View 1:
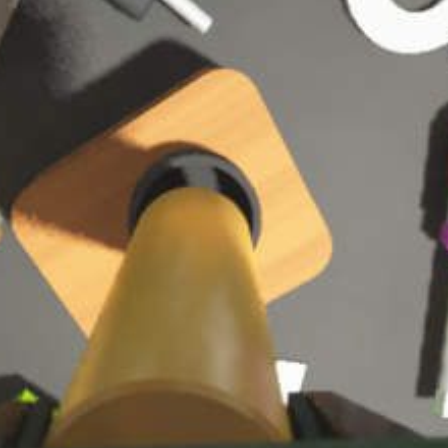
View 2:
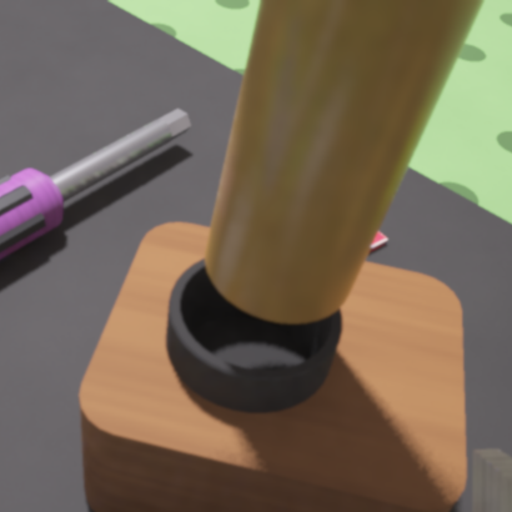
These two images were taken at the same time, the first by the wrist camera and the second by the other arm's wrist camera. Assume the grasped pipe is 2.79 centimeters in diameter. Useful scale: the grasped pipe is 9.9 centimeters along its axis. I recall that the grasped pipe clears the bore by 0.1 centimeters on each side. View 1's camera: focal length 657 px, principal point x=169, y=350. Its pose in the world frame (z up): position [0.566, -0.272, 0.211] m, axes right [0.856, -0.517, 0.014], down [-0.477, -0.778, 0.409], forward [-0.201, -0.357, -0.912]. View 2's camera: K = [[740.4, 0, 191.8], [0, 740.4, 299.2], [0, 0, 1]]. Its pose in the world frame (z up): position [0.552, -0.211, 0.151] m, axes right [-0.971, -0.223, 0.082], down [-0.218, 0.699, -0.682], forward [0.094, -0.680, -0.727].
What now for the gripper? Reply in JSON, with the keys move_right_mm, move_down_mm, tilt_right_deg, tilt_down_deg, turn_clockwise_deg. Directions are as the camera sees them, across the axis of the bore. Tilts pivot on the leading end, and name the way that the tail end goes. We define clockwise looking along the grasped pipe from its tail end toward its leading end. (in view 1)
{"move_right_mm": 1.2, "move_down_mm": -2.5, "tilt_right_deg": 4, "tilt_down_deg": 0, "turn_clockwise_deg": 0}
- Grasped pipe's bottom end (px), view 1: x=192, y=245
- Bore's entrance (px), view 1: x=194, y=224
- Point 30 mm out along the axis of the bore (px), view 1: x=202, y=257
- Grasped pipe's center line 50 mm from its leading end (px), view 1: x=184, y=324
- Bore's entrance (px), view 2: x=256, y=308
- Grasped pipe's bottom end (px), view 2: x=279, y=264
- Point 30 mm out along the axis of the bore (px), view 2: x=282, y=186
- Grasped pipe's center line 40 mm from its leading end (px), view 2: x=341, y=76
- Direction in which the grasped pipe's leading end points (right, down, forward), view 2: [-0.14, 0.64, 0.75]
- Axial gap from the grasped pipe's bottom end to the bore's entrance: 11.4 mm
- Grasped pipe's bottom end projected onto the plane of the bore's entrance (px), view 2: x=269, y=305
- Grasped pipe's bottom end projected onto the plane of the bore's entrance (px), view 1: x=189, y=233
